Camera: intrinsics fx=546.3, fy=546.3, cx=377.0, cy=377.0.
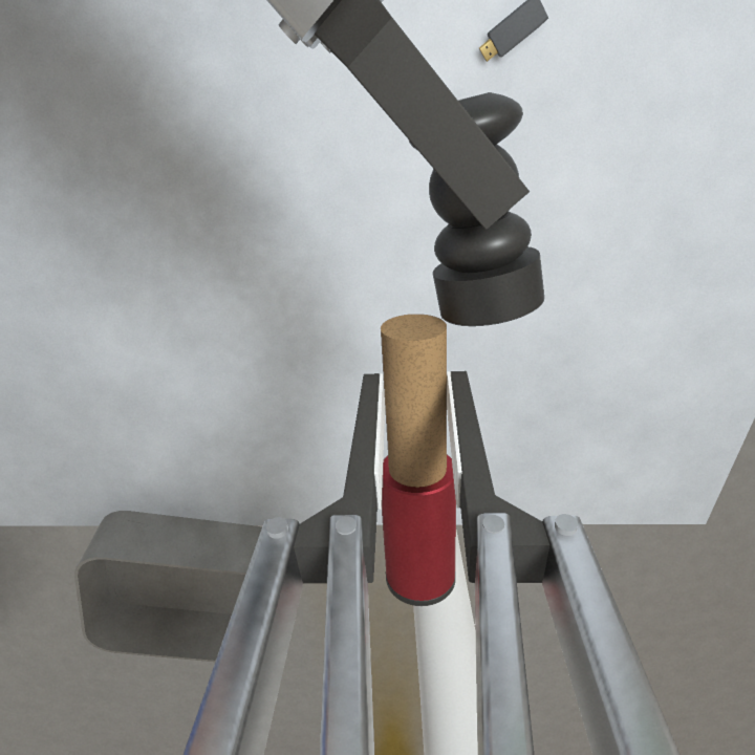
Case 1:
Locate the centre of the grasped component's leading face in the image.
(491, 305)
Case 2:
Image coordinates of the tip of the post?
(413, 326)
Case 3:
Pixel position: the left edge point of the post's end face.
(380, 326)
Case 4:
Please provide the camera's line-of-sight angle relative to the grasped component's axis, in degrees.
70 degrees
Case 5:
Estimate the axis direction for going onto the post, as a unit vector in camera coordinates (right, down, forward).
[0.06, 0.87, 0.48]
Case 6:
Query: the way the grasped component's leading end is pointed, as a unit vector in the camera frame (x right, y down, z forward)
[0.23, 0.88, 0.42]
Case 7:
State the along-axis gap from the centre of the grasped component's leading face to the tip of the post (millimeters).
3 mm
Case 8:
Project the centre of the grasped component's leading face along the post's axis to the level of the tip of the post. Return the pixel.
(491, 314)
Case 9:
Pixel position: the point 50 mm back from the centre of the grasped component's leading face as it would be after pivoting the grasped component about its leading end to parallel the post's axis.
(499, 122)
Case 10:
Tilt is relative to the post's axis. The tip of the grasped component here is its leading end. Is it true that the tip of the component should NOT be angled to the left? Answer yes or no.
no
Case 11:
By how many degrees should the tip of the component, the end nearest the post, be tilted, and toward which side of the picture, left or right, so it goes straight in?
10° to the left
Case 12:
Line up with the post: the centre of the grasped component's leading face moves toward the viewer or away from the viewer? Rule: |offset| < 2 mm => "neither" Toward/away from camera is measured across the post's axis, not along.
toward
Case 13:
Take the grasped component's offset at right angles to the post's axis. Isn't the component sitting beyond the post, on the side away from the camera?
Yes
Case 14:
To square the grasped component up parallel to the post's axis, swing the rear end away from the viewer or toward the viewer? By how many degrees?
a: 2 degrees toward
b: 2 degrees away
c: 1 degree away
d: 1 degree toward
a
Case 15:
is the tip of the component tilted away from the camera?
no
